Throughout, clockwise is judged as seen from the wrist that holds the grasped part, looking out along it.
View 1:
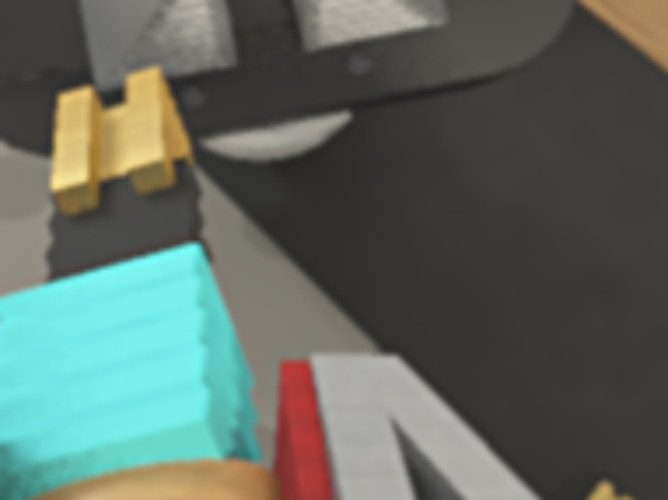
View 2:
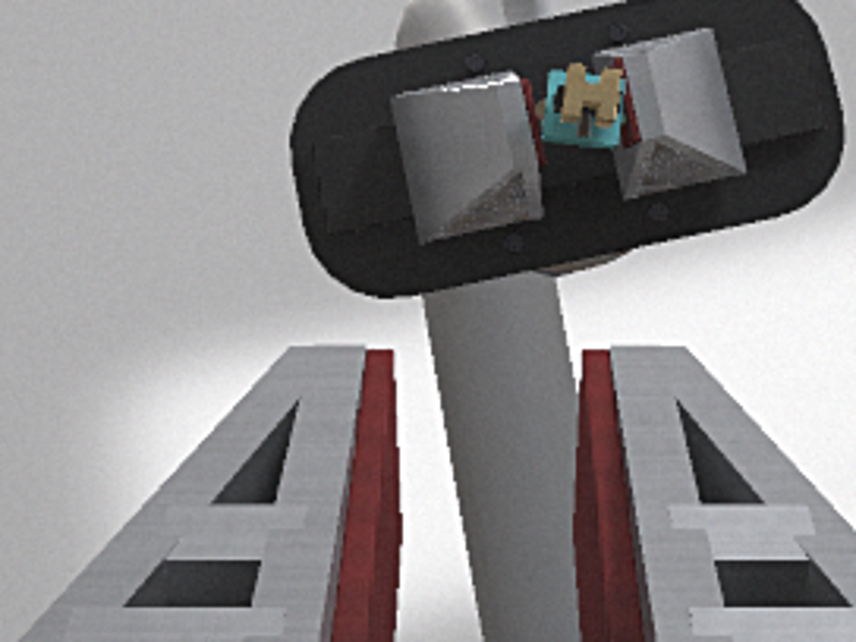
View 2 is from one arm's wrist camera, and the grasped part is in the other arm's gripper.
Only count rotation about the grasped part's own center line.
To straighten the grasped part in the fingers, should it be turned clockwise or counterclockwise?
Clockwise
